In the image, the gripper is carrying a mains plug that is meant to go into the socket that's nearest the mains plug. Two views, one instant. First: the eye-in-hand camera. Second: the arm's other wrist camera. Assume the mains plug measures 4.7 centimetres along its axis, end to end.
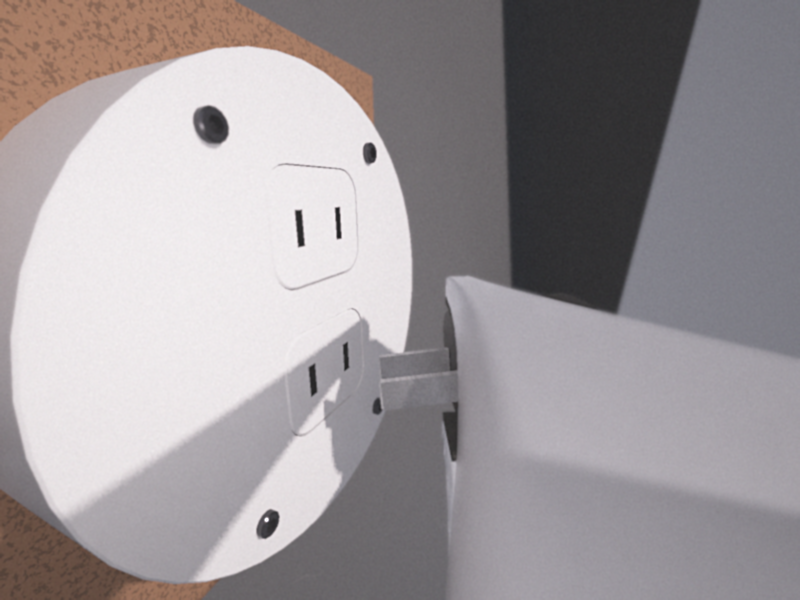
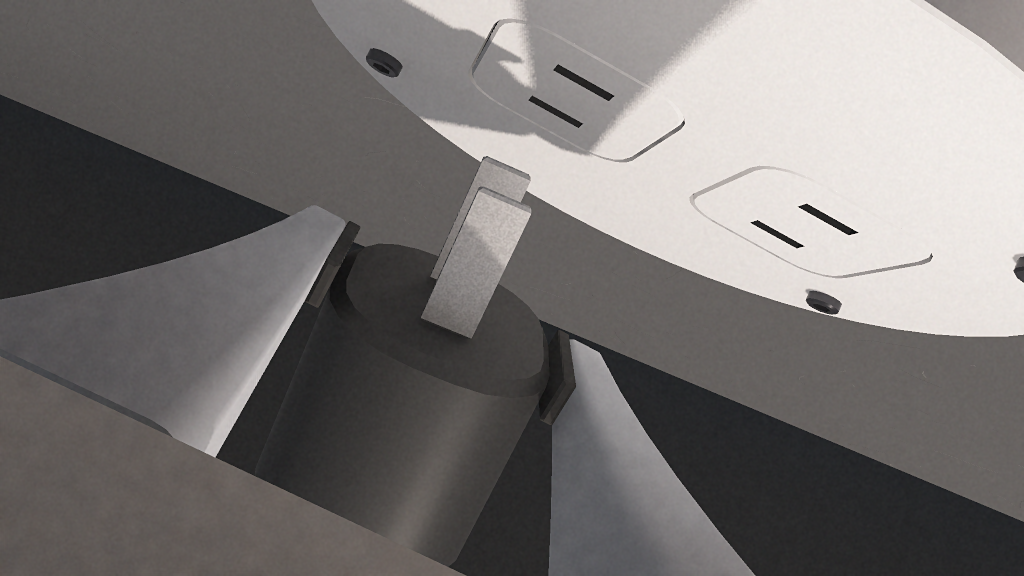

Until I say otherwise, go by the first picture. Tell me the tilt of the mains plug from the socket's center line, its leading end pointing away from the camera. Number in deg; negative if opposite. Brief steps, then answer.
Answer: If it were straight, the mains plug would be seen about 65° from end-on
It's seen about 88° from end-on
Its rear end leans 88 - 65 = 23° away from the camera, so its leading end points towards the camera
So: -23
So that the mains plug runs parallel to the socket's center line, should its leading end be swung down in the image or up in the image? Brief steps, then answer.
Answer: Leading end at [379, 380]
10 mm back along its center line: [424, 375]
If it were straight, that would be at [421, 390]
The difference has a component of 15.3 px up in the image
At about 4.71 px/mm, that's 15.3 / 4.71 = 3.2 mm
Its rear end leans asin(3.2 / 10) = 19° that way, so its leading end points down in the image
So: Up
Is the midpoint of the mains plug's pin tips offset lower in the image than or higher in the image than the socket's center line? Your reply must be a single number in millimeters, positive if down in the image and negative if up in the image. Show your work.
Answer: Leading end at [379, 380], socket at [330, 367]
Gap along the axis ≈ 11.6 mm
Pushed straight in, it lands at [336, 371]
Its miss has a component of 2.3 px down in the image
Scale that way ≈ 4.43 px/mm
Offset = 2.3 / 4.43 = 0.5 mm
So: +0.5
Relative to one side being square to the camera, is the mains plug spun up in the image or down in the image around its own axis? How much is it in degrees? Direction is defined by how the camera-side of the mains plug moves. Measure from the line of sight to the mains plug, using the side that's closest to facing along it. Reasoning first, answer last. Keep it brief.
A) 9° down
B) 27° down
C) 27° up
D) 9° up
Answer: Across its leading end, its midline runs from [378, 368] to [381, 393]
Square to the camera, that would run from [378, 366] to [381, 395]
So it's rolled about 27° down in the image
So: B
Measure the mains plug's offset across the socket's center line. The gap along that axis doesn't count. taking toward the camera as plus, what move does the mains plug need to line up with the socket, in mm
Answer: +2.7 mm
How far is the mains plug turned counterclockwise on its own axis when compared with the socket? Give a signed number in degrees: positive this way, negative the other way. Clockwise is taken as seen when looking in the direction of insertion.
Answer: -1
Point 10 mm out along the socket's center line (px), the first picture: [368, 376]
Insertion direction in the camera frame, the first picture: [-0.91, -0.11, 0.41]
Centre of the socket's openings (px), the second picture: [568, 98]
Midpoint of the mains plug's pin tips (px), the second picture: [507, 180]
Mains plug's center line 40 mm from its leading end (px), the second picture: [380, 454]
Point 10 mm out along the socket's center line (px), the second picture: [531, 173]
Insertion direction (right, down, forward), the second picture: [0.44, -0.89, 0.16]
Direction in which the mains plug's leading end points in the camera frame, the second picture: [0.41, -0.84, -0.35]
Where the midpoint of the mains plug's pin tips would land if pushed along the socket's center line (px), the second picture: [550, 94]
